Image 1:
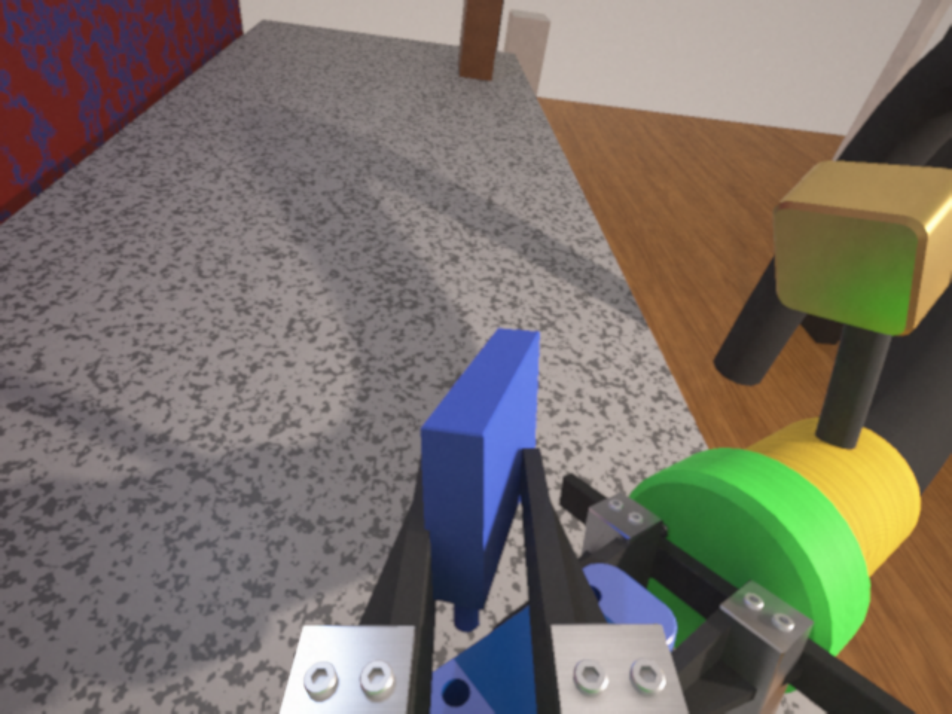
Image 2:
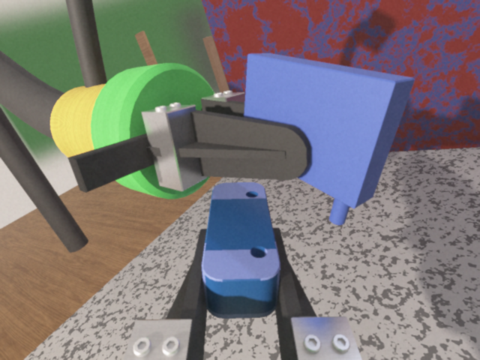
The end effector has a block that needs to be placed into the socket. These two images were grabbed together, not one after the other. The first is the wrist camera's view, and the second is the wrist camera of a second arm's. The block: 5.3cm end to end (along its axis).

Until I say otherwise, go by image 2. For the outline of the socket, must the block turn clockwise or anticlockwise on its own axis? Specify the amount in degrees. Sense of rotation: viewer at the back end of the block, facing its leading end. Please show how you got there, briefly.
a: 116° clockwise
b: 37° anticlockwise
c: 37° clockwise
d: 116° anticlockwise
Across its leading end, its midline runs from (256, 171) to (343, 225)
Matched to the socket, that would run from (284, 167) to (306, 233)
So it's rolled about 37° anticlockwise
Answer: c
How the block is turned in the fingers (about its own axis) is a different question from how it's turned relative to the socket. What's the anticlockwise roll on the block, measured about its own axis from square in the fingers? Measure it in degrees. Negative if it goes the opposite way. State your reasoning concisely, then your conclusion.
Across its leading end, its midline runs from (256, 171) to (343, 225)
Square in the fingers, that would run from (246, 176) to (350, 217)
So it's rolled about 16° clockwise
Answer: -16
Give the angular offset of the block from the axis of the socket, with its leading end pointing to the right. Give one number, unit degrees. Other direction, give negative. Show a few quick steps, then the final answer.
Leading end at (293, 194)
50 mm back along its center line: (315, 73)
If it were straight, that would be at (304, 71)
The difference has a component of 10.3 px to the right
At about 2.96 px/mm, that's 10.3 / 2.96 = 3.5 mm
Its back end leans asin(3.5 / 50) = 4° that way, so its leading end points to the left
Answer: -4
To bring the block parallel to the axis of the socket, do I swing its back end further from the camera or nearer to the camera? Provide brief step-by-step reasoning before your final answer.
If it were straight, the block would be seen about 60° from end-on
It's seen about 58° from end-on
Its back end leans 60 - 58 = 2° nearer to the camera, so its leading end points further from the camera
Answer: Further
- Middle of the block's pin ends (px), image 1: (490, 556)
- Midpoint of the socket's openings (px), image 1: (528, 639)
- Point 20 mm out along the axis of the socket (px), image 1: (531, 581)
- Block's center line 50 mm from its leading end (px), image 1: (492, 380)
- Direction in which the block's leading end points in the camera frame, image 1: [0.00, 0.93, 0.36]
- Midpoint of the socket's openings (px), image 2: (254, 218)
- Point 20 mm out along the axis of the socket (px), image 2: (255, 180)
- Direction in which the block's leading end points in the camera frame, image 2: [-0.05, 0.86, 0.51]
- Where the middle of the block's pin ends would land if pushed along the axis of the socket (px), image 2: (291, 219)
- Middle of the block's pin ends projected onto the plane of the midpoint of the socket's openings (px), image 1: (490, 592)
